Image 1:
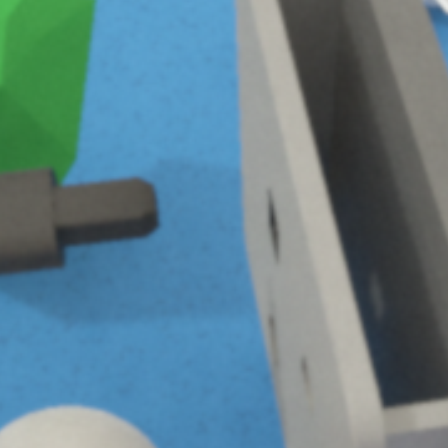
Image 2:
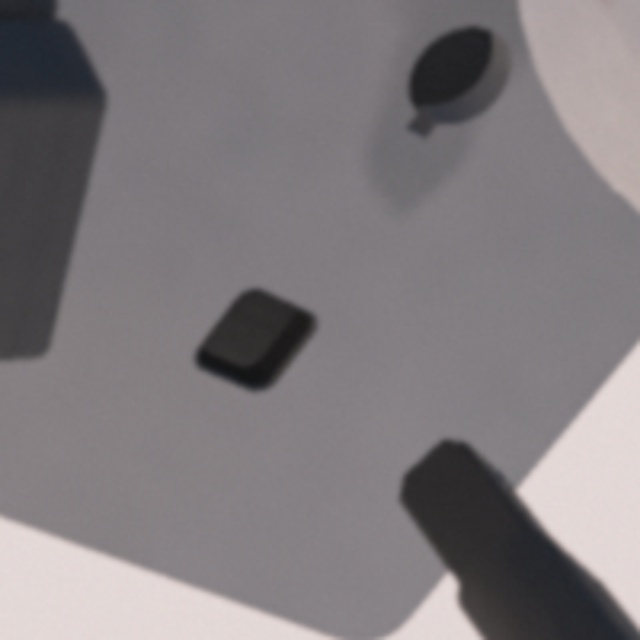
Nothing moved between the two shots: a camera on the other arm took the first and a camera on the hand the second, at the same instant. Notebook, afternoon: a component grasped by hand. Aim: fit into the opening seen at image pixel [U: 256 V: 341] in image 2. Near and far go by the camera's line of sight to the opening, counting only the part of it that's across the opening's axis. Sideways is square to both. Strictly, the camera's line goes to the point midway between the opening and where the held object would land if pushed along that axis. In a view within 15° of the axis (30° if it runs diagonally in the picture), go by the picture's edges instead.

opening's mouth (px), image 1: [273, 226]
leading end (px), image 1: [157, 205]
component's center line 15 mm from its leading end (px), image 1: [55, 217]
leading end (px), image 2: [438, 471]
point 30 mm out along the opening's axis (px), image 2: [402, 590]
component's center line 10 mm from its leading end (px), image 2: [502, 555]
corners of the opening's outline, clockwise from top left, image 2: [248, 286], [320, 320], [264, 393], [191, 361]
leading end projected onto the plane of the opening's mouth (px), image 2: [360, 352]
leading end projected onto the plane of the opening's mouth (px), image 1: [262, 192]

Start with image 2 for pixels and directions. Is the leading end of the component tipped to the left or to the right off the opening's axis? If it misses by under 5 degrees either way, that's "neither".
neither

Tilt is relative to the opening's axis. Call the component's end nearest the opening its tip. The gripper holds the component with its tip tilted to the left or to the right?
The tip is tilted to the left.

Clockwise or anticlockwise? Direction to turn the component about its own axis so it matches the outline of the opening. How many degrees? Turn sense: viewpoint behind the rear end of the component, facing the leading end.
14 degrees anticlockwise

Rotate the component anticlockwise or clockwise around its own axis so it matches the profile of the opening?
anticlockwise

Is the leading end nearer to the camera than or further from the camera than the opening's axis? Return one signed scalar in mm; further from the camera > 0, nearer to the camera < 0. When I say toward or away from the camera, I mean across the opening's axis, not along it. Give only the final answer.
7.1

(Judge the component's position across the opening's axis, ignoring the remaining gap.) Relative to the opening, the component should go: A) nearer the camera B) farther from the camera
A

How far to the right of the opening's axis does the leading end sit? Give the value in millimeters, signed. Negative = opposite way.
6.8

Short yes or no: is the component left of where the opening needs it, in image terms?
No
